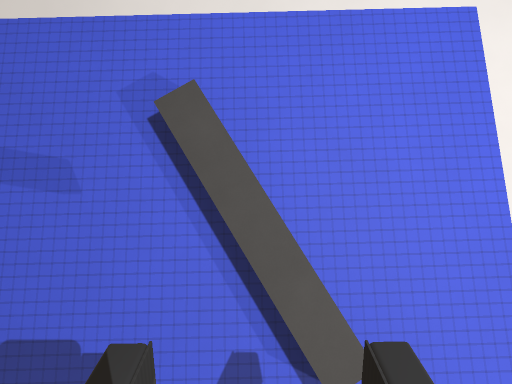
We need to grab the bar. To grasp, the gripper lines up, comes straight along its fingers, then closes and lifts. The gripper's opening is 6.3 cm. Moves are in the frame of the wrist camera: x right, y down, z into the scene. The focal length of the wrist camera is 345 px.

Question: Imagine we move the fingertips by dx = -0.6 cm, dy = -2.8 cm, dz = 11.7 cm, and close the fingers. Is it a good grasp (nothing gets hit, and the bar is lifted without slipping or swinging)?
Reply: No

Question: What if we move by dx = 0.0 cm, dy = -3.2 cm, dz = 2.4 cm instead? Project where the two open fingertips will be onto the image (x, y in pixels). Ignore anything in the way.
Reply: (173, 248) and (342, 247)

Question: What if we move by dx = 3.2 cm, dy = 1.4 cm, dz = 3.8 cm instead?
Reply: (260, 356) and (413, 355)

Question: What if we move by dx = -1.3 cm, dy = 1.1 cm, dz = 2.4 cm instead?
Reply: (137, 365) and (306, 364)

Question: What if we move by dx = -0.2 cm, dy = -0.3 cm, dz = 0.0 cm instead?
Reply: (147, 357) and (354, 356)
